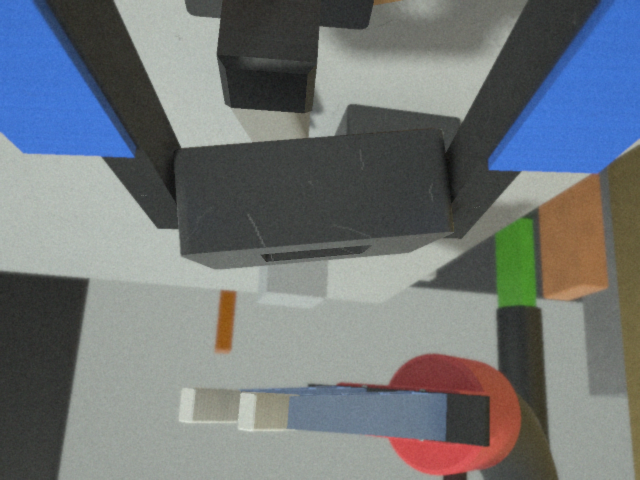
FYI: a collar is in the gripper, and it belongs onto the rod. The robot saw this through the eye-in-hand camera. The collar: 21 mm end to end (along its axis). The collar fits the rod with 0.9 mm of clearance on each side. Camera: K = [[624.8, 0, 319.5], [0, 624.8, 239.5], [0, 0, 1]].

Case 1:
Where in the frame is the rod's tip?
[267, 92]
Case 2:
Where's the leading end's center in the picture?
[307, 167]
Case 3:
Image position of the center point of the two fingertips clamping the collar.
[311, 209]
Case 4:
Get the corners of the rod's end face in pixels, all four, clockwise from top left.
[225, 68], [307, 74], [304, 113], [231, 108]
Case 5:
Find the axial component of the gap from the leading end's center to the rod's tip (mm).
18 mm
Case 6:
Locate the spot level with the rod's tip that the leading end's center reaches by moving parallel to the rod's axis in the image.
[311, 101]
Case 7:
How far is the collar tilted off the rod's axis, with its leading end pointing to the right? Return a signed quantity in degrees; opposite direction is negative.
-9
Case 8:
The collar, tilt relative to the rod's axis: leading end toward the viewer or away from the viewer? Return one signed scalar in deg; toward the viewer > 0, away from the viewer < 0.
10
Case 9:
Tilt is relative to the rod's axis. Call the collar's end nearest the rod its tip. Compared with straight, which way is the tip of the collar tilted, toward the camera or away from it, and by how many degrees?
Toward the camera, 10°
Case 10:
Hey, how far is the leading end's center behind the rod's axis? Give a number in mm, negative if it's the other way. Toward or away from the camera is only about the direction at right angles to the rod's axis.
2
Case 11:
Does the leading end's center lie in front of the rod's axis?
no
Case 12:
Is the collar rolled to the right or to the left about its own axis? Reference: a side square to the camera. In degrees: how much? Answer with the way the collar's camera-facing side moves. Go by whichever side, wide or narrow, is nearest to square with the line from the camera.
right, 2°
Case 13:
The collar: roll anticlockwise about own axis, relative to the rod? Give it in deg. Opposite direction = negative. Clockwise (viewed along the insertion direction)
2
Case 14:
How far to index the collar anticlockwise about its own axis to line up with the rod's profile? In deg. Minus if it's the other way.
-2
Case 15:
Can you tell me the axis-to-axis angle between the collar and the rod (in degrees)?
14°
